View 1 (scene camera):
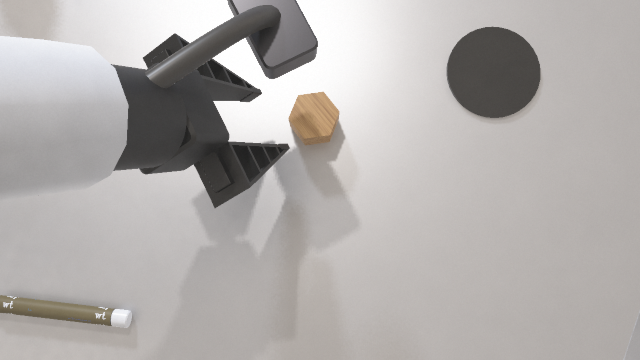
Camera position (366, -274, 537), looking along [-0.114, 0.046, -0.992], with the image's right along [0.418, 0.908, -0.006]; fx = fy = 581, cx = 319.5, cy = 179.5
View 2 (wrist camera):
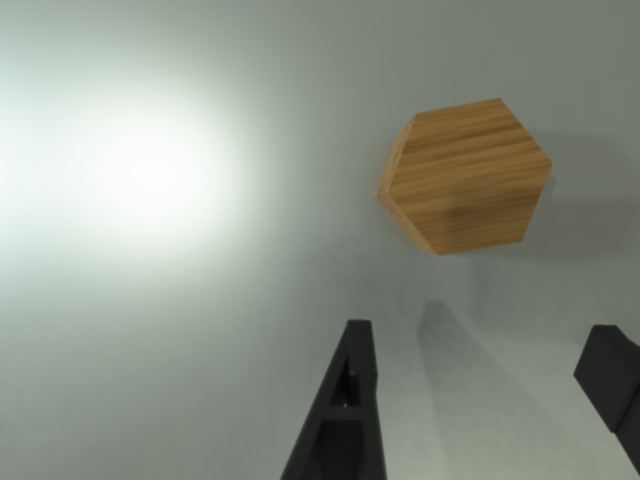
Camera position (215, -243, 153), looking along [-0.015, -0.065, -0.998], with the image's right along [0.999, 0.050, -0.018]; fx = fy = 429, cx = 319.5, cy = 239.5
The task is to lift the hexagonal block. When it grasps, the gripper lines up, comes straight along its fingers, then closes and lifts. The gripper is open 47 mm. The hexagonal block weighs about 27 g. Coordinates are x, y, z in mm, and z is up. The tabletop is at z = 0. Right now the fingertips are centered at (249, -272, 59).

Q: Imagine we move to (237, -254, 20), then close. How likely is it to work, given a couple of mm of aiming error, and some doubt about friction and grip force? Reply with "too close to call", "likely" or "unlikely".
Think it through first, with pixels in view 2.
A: Open fingertips: (320, 250) and (472, 253)
Their height above the table: 20 mm
Way in: a finger hits the hexagonal block at (488, 246).
Answer: unlikely
